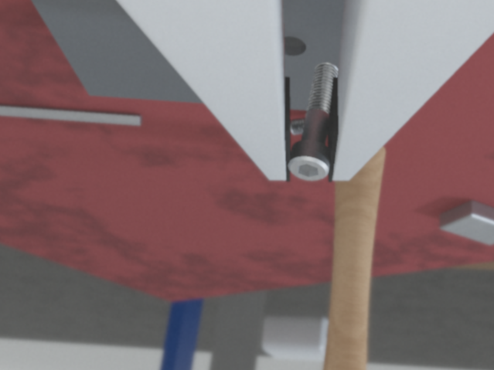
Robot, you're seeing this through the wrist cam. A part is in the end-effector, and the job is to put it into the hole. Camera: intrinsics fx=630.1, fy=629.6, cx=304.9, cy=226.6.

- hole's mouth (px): [291, 46]
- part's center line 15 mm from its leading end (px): [315, 127]
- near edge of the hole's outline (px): [291, 36]
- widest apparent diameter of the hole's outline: 30 px
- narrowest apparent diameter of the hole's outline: 19 px
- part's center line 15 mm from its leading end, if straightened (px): [320, 133]
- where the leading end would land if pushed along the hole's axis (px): [329, 39]
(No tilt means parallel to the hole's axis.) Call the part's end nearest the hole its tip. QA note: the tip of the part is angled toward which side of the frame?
Right
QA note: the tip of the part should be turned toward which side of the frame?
Left
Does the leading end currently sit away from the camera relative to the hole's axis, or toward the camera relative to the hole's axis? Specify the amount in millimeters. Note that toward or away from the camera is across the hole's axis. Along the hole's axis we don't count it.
3.7 mm toward
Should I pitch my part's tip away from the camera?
No.
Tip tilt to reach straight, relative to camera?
6° toward the camera.
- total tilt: 8 degrees
